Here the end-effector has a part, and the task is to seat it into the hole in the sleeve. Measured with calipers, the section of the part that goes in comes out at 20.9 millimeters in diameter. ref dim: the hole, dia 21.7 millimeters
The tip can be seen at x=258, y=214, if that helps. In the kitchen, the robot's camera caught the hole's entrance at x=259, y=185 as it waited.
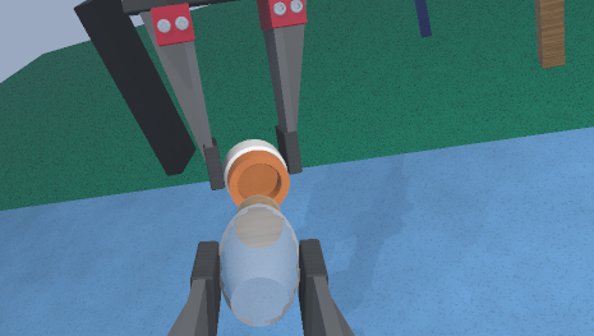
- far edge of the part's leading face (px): x=266, y=232
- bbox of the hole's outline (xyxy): [238, 164, 281, 205]
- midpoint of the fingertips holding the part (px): x=259, y=269
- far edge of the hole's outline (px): x=267, y=203
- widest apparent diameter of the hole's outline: 44 px
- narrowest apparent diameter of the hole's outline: 39 px
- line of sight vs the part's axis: 27 deg
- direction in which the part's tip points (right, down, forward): [-0.04, -0.29, 0.96]
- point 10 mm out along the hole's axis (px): x=263, y=193
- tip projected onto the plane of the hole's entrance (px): x=252, y=196
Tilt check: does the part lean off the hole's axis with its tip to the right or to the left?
right
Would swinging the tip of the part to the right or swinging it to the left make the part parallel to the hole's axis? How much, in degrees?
left, 9 deg
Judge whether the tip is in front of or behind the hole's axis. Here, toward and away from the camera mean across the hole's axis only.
behind
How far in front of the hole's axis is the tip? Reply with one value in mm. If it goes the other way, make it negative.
-4
